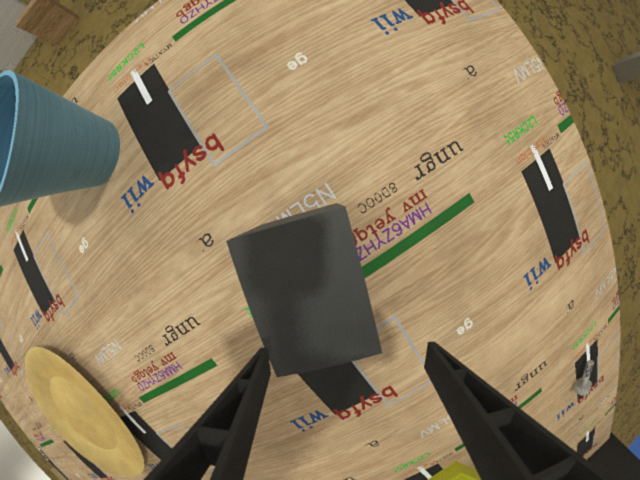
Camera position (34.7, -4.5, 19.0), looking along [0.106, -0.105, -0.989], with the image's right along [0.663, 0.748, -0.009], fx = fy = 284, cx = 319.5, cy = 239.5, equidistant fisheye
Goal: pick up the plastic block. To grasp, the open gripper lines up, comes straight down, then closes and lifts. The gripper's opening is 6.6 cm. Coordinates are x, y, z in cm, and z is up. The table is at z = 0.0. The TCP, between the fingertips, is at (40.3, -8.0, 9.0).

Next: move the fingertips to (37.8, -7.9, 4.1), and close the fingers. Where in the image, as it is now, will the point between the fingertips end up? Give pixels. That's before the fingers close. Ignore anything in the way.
(313, 281)

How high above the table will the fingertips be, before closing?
4.1 cm

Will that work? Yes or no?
Yes

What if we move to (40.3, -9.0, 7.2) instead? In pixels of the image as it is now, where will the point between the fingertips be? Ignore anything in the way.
(329, 352)

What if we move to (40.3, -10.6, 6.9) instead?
(305, 366)
